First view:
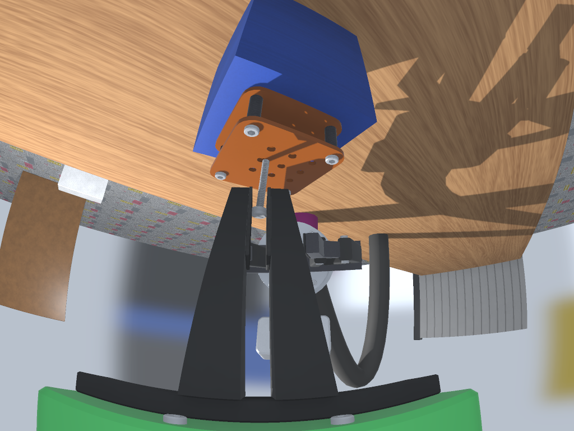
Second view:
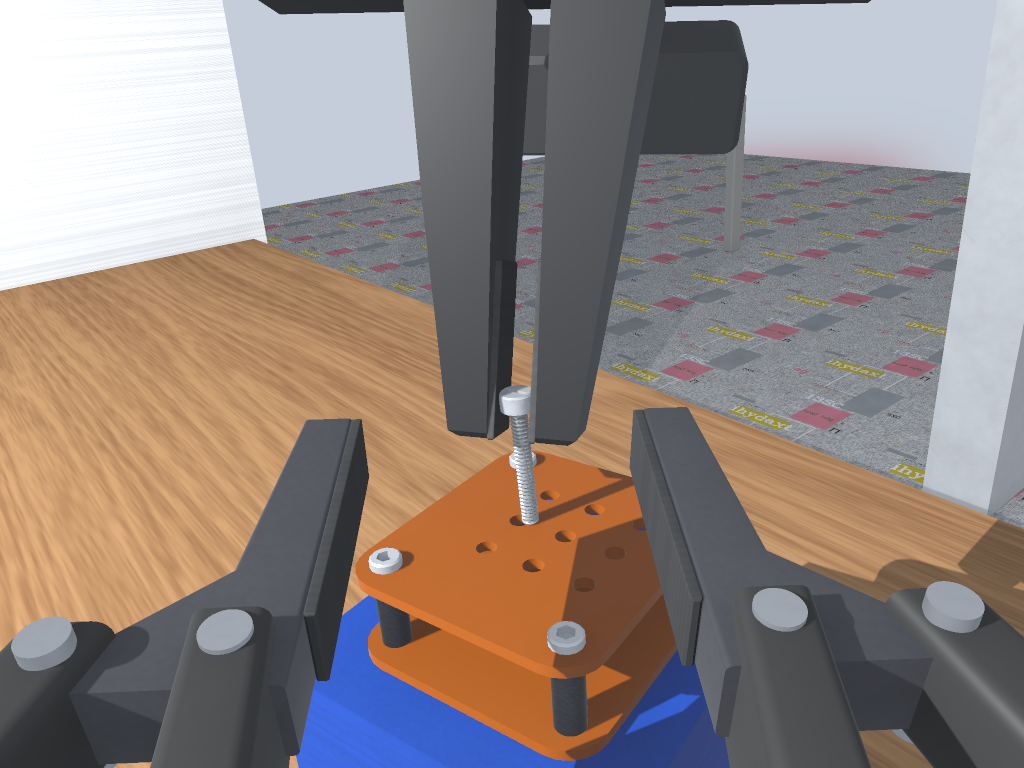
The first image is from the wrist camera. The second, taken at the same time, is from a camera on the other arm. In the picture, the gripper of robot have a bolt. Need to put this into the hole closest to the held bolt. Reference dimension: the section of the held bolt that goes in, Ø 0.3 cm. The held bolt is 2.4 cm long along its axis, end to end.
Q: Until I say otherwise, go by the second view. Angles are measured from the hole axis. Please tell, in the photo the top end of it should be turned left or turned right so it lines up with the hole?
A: right
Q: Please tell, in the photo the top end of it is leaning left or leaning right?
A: left
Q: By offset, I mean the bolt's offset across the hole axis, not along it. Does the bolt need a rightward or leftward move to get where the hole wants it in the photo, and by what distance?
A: Leftward, 1.9 mm
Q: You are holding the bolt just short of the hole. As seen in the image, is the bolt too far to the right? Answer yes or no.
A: Yes
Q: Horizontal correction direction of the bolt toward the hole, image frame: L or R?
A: L
